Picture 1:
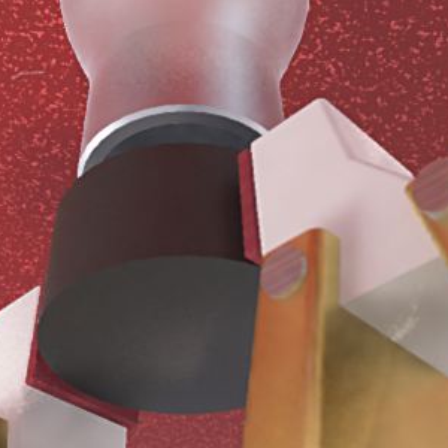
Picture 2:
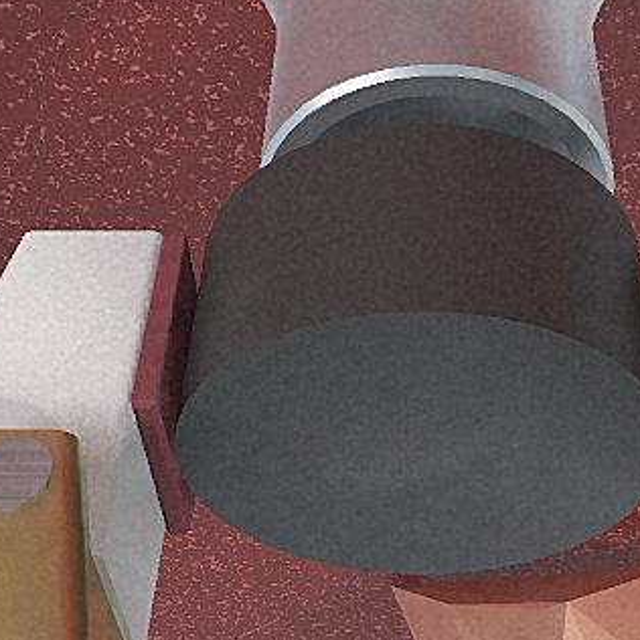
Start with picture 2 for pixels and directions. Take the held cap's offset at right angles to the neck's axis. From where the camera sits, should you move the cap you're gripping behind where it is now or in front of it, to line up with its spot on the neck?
In front
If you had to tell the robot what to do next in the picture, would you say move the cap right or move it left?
I'd say move it right.
